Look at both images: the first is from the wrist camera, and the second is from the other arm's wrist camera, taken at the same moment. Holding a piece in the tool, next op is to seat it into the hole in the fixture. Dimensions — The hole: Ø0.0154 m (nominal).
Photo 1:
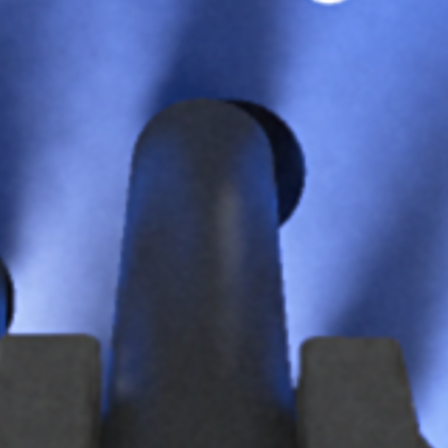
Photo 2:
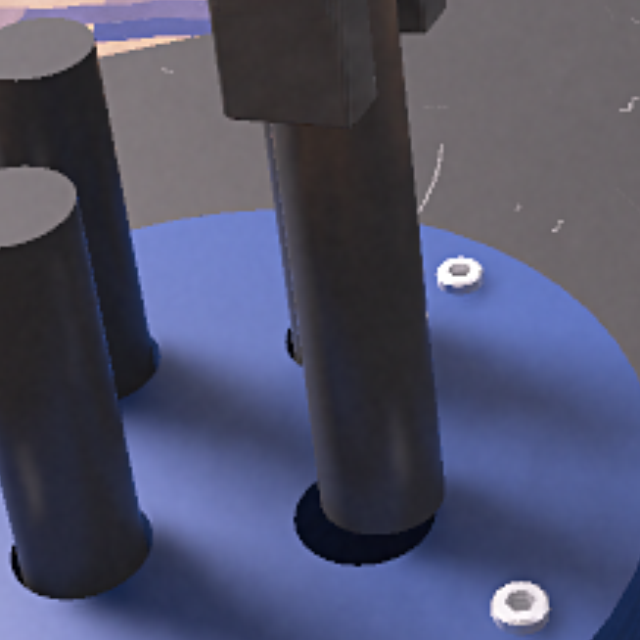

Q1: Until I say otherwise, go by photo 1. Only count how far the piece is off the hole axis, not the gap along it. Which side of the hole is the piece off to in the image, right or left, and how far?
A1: Left, 2.0 mm
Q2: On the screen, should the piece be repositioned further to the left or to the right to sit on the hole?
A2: It should be repositioned further to the right.
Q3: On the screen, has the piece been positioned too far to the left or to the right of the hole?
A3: It has been positioned too far to the left.
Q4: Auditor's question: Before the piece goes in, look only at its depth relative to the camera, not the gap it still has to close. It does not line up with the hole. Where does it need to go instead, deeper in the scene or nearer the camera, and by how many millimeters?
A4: Deeper in the scene, 1.9 mm
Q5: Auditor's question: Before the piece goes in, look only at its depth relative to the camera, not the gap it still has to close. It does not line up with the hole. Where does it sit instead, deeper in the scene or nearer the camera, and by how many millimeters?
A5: Nearer the camera, 1.9 mm
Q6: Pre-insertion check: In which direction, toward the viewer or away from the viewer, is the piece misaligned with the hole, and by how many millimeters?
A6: Toward the viewer, 1.9 mm
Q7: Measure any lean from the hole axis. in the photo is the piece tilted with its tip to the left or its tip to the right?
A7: right
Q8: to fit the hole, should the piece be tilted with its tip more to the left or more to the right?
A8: left
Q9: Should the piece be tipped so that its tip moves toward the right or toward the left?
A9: Its tip should move toward the left.
